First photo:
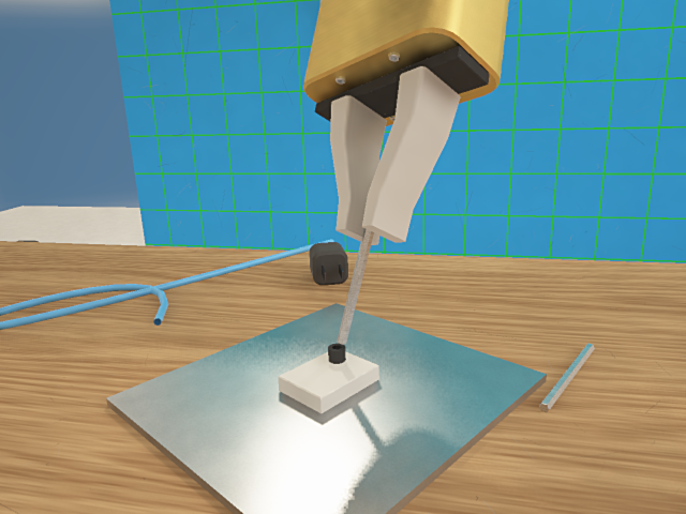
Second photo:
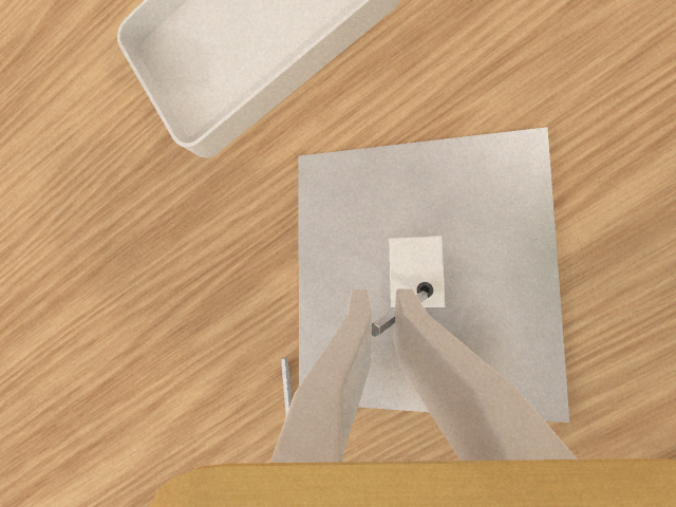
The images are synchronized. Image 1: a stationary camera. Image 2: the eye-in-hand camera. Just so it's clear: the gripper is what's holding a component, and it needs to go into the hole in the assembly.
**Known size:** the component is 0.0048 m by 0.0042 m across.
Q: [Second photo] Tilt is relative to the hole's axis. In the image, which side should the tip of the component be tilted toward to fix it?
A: Left
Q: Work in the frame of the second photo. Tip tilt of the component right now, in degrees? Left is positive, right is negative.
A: -12.2°
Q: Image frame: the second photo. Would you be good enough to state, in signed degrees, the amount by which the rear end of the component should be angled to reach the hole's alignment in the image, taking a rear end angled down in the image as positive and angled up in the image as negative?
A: -7.9°
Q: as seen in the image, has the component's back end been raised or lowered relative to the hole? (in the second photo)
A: it's been lowered.
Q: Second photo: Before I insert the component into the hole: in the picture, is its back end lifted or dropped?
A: Dropped
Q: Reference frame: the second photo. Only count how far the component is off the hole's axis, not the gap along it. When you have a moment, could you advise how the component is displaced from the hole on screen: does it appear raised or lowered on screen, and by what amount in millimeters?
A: Lowered, 2.6 mm
